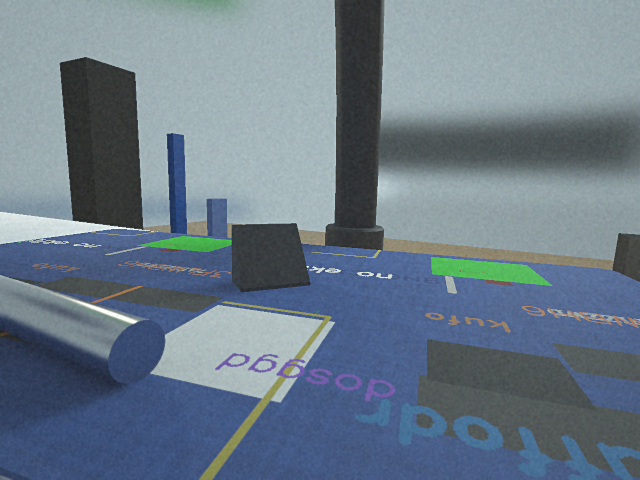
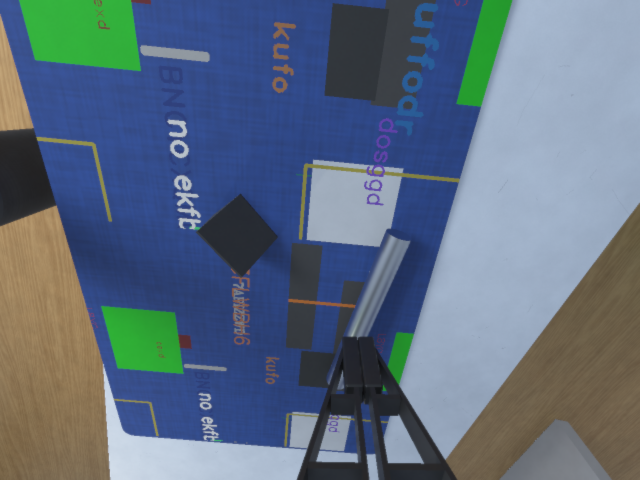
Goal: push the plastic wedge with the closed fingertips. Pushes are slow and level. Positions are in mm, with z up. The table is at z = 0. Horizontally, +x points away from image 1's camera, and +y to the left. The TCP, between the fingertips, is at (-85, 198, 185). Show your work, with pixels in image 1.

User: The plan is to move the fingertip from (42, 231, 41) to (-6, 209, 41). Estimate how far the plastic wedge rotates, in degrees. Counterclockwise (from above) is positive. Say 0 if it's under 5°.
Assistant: Center of mass: (268, 261)
Path: (242, 228) to (258, 236)
Looking along the push, its line passes 14 mm right of the center of mass.
Pushing on the right turns it counterclockwise.
Answer: 53
